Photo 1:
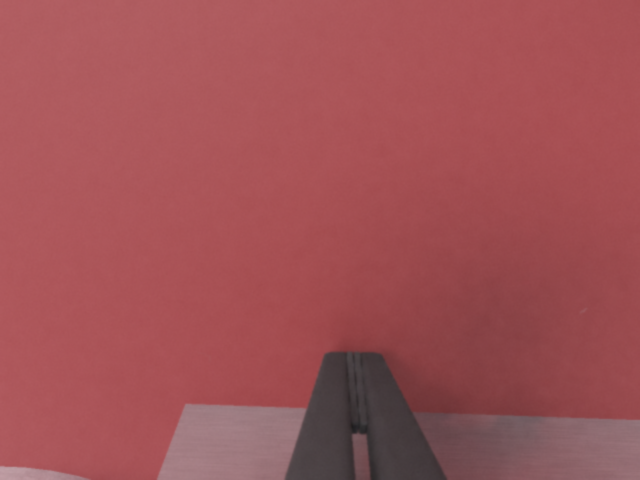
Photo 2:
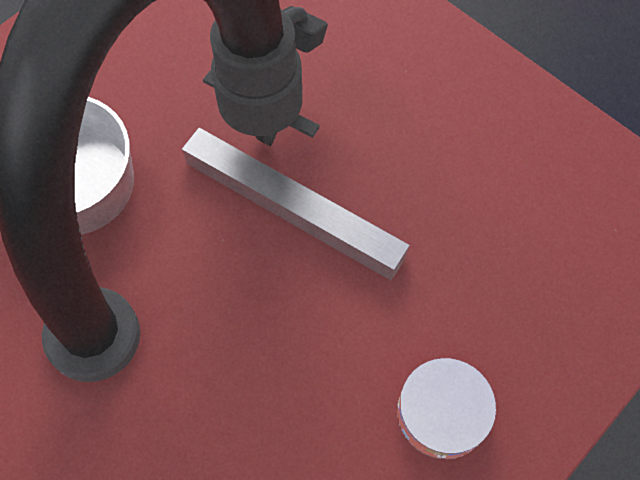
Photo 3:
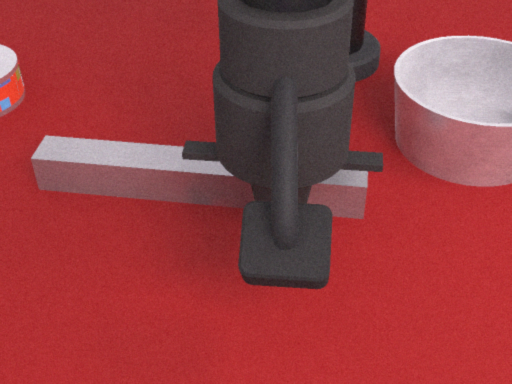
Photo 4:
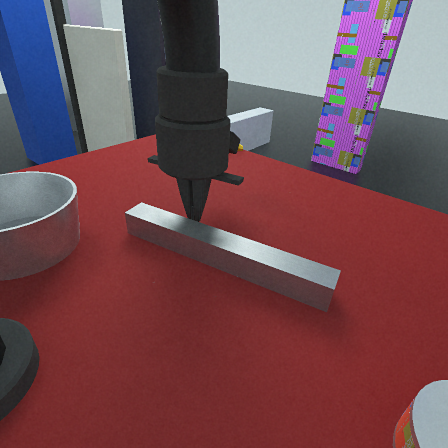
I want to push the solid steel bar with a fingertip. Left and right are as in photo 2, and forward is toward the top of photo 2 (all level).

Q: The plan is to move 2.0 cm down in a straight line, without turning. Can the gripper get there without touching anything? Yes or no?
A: No
